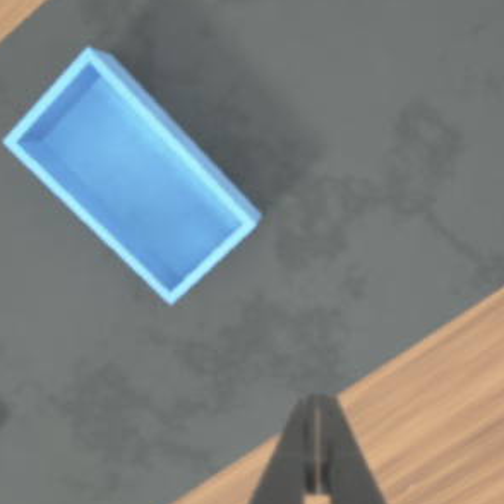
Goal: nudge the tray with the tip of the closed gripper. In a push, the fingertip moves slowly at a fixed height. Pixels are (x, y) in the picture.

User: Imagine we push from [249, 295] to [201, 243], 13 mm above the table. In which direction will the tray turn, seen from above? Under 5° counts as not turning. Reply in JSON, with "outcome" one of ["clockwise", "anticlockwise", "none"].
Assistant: {"outcome": "none"}
